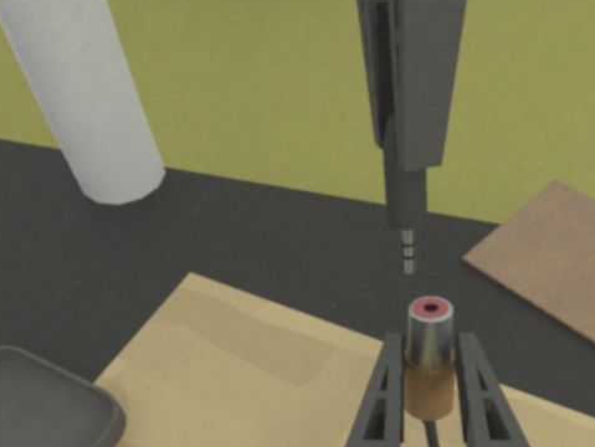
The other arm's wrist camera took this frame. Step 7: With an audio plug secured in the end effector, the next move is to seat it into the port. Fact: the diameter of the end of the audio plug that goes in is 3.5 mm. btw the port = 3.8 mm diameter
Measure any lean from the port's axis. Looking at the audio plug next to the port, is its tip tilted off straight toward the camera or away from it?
Its tip is tilted off toward the camera.
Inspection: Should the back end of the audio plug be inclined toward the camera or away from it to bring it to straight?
The back end should be inclined 5° toward the camera.
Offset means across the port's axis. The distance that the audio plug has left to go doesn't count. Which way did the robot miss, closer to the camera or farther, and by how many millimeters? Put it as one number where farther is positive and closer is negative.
+17 mm
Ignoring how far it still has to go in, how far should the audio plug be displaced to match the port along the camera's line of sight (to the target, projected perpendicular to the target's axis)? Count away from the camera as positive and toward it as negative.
-17 mm
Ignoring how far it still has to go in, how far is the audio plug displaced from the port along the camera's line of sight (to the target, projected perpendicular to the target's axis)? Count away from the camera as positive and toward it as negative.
+17 mm
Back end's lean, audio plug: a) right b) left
b
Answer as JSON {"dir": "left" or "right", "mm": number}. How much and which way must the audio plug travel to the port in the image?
{"dir": "right", "mm": 6}
